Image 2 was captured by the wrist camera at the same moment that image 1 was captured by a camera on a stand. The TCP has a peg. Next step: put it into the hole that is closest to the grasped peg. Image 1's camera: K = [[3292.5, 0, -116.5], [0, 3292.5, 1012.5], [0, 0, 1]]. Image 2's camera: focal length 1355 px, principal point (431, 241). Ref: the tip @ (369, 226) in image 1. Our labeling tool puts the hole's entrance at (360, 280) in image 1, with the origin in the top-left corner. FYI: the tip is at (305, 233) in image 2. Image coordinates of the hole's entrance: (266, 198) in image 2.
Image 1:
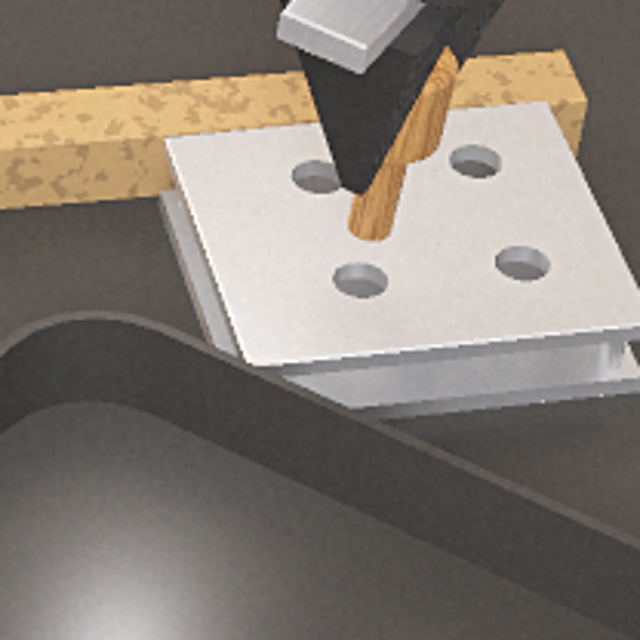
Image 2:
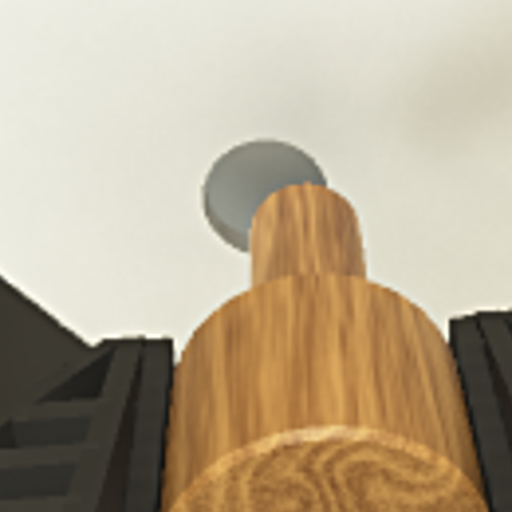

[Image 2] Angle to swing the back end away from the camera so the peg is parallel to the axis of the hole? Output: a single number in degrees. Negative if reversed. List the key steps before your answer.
If it were straight, the peg would be seen about 25° from end-on
It's seen about 28° from end-on
Its back end leans 28 - 25 = 3° farther from the camera, so its tip points closer to the camera
Answer: -3
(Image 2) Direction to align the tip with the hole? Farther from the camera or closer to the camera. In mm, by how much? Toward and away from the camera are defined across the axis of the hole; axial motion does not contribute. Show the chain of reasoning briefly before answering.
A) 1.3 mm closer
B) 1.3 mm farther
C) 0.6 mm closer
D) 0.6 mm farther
Image 2: tip at (305, 233), hole at (266, 198)
Image 1: tip at (369, 226), hole at (360, 280)
Let g be the gap along the axis, d the offset away from image 2's camera, and s the offset to the right in image 2
s ≈ 3.3 mm
In image 2 it looks 2.8 mm out along the axis: 0.39 g + 0.92 d - 0.03 s = 2.8
In image 1 it looks 10.4 mm out along the axis: 0.79 g - 0.25 d + 0.56 s = 10.4
Solving: g = 10.4 mm, d = -1.3 mm
Answer: B
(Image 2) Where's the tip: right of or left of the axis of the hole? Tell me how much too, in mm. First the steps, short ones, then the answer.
Tip at (305, 233), hole at (266, 198)
Gap along the axis ≈ 10.4 mm
Pushed straight in, it lands at (303, 184)
Its miss has a component of 37.4 px right
Scale that way ≈ 11.29 px/mm
Offset = 37.4 / 11.29 = 3.3 mm
Answer: right, 3.3 mm
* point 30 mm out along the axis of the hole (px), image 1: (379, 156)
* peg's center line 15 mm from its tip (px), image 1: (383, 166)
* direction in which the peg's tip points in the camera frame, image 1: [-0.07, 0.60, 0.80]
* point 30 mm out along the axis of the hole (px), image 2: (264, 369)
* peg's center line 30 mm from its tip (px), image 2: (320, 459)
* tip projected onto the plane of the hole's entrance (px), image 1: (362, 269)
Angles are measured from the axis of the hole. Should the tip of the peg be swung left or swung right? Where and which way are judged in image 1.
It should be swung right.
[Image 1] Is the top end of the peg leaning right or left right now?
Right
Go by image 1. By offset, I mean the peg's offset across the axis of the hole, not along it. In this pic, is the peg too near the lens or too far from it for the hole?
Too far
